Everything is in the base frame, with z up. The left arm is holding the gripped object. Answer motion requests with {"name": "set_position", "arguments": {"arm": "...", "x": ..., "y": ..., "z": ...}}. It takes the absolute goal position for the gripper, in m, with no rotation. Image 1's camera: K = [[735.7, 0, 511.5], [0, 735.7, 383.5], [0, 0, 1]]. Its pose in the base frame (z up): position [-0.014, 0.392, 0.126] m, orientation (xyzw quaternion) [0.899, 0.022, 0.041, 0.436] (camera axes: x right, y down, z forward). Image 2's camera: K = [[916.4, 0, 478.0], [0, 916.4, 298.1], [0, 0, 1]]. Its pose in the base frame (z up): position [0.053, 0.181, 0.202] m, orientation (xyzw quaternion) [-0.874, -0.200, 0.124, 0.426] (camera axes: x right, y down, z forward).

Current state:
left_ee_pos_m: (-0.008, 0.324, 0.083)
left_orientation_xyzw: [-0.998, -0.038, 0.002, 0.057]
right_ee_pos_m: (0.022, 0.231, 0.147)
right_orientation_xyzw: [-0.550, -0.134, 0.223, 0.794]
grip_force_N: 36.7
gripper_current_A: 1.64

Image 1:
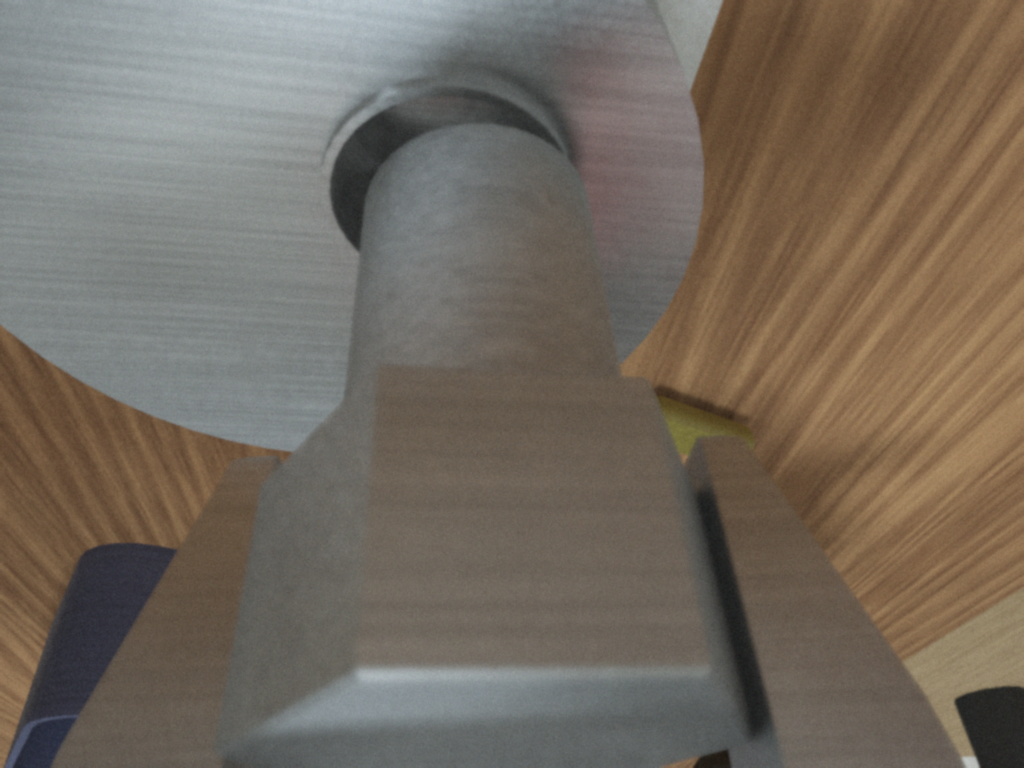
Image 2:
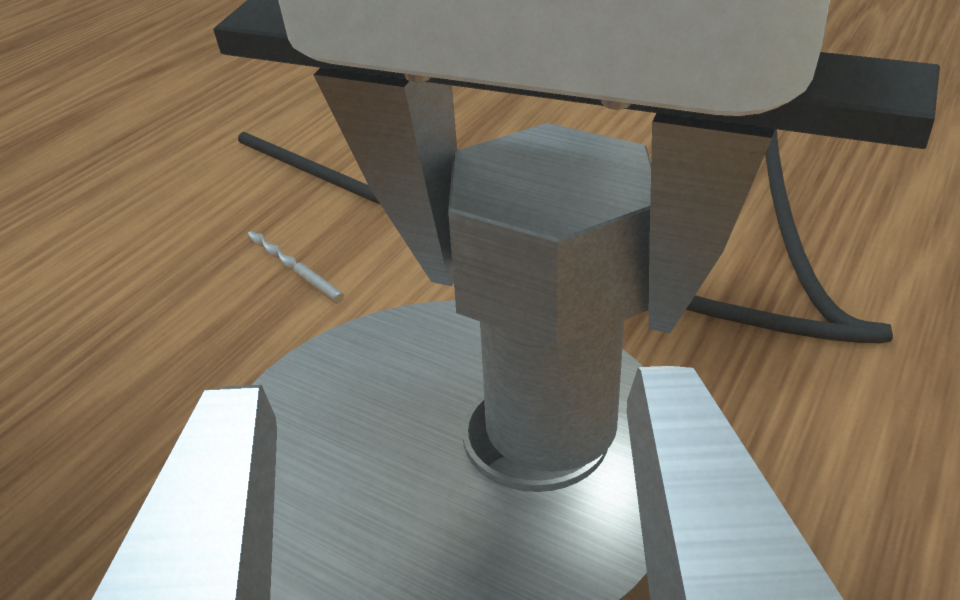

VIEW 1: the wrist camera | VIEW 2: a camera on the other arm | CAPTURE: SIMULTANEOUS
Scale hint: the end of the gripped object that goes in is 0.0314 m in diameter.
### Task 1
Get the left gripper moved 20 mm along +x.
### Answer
{"name": "set_position", "arguments": {"arm": "left", "x": 0.012, "y": 0.324, "z": 0.083}}

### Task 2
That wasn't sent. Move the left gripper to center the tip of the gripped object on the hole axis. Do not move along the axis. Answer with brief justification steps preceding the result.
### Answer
Now at (-0.008, 0.324, 0.083)
Move by (-0.004, 0.000, 0.000)
x: -0.008 - 0.004 = -0.012
y: 0.324 + 0.000 = 0.324
z: 0.083 + 0.000 = 0.083
So: {"name": "set_position", "arguments": {"arm": "left", "x": -0.012, "y": 0.324, "z": 0.083}}

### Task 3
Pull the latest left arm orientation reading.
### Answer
[-0.998, -0.038, 0.002, 0.057]
